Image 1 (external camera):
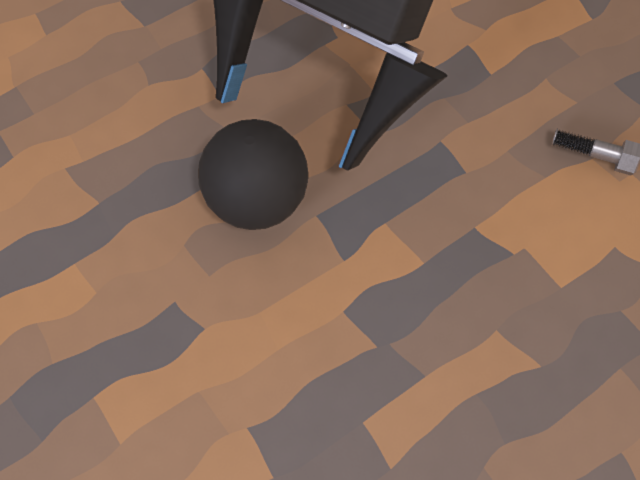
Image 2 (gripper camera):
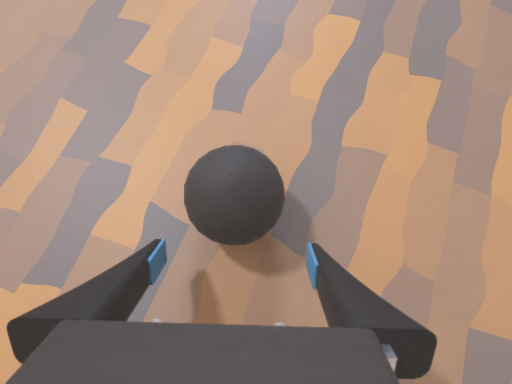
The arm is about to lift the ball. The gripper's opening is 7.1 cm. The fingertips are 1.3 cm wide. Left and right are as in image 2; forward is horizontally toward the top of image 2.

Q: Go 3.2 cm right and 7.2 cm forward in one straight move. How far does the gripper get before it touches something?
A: About 2.1 cm
